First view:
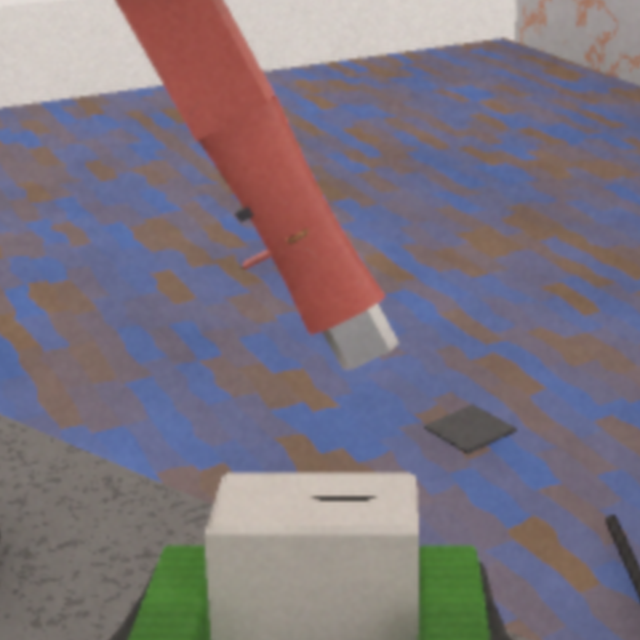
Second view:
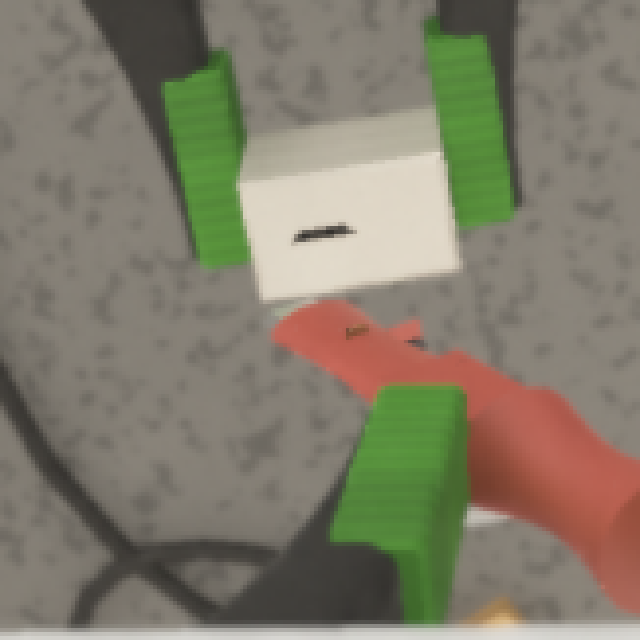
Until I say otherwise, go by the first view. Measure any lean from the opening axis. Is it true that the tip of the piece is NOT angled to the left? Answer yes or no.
yes

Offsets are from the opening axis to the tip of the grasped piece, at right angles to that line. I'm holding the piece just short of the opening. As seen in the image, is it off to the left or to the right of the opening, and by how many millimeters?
To the right, 2.7 mm

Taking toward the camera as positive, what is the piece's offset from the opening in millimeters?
-1.6 mm

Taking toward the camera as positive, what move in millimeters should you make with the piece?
1.6 mm

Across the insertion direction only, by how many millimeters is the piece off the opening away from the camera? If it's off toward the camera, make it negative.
+1.6 mm
